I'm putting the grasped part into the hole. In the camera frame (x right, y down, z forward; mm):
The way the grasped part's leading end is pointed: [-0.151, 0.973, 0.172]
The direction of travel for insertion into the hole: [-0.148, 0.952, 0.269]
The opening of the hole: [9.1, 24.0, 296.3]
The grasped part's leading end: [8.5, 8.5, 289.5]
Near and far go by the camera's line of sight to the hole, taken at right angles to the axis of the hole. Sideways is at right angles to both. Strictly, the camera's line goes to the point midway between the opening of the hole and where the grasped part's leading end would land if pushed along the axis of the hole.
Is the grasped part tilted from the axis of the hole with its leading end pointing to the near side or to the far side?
near side

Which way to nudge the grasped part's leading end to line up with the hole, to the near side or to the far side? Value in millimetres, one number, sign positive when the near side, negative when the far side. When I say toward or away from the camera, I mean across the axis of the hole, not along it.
-2.7

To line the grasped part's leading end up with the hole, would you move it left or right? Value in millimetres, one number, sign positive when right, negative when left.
2.8
